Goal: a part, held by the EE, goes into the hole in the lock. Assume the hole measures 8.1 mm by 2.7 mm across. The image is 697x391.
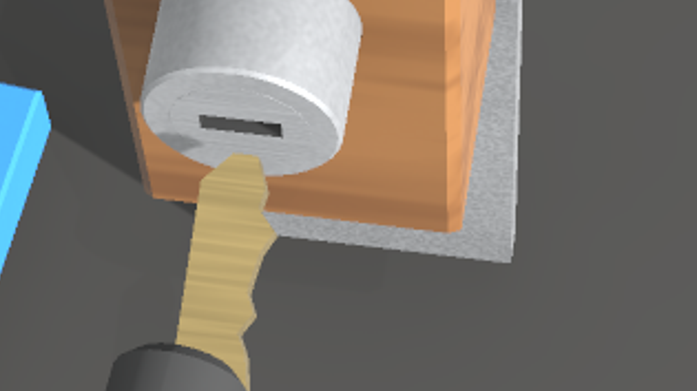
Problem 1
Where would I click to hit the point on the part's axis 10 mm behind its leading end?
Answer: [231, 259]

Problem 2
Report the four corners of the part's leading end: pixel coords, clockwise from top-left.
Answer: [233, 152], [257, 155], [261, 161], [237, 158]

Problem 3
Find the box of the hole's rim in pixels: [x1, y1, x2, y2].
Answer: [198, 113, 283, 137]

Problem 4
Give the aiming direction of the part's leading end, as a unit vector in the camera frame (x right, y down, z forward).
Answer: [0.14, -0.99, 0.08]

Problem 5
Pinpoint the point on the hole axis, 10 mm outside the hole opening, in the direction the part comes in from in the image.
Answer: [223, 216]

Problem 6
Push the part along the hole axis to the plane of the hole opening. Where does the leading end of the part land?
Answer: [253, 125]

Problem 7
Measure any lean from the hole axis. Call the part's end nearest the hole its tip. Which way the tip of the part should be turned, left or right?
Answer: It should be turned to the right.

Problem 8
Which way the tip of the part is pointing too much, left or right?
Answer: It points too much to the left.

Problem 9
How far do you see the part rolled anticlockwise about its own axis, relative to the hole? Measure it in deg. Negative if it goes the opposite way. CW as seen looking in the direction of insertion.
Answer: 2

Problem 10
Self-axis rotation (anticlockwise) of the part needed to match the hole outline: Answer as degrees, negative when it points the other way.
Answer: -2

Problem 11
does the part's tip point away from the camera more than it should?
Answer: no

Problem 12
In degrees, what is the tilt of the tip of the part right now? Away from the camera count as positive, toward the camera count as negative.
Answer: -18°
